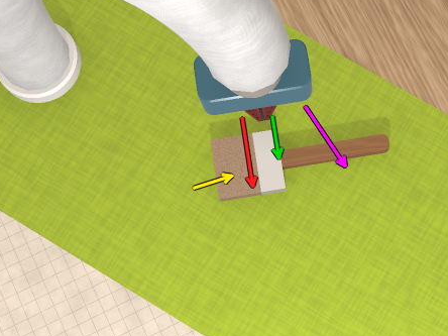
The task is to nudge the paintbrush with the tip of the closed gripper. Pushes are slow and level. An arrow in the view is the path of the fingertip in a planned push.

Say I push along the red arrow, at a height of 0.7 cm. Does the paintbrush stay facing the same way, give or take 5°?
No.
